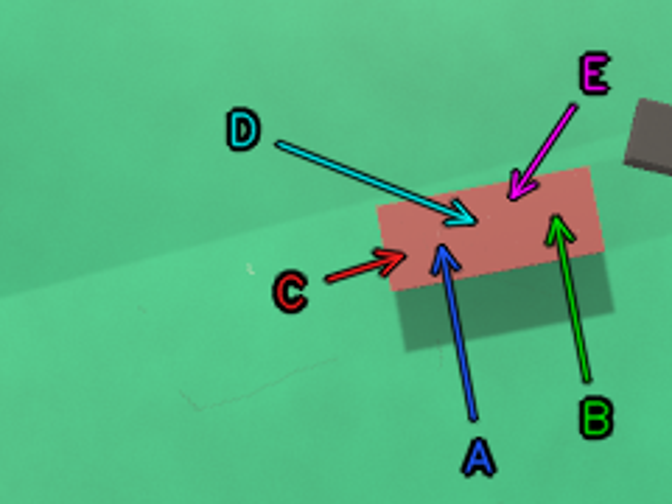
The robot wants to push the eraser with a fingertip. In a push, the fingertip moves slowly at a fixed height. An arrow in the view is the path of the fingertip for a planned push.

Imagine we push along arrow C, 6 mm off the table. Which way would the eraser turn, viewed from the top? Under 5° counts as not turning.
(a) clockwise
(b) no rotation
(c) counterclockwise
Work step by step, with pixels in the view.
The push goes from (328, 279) to (401, 256).
In the view, it goes mostly right.
The center of mass is at (491, 229).
The push's line passes through the center of mass.
Pushing right, through the center of mass, slides it with almost no turn.
Answer: b
